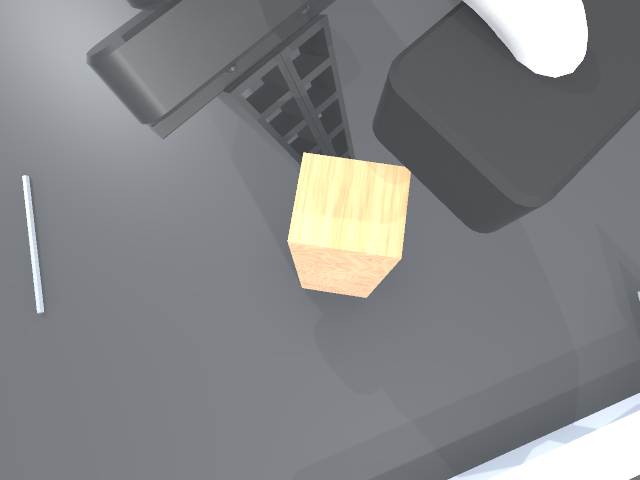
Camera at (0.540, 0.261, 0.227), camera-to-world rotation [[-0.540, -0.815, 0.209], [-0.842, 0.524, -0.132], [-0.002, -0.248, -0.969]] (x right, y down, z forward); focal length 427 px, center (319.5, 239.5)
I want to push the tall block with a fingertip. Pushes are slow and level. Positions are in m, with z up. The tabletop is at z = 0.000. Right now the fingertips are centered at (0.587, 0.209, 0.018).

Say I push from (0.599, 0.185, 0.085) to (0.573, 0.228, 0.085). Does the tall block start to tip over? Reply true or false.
true
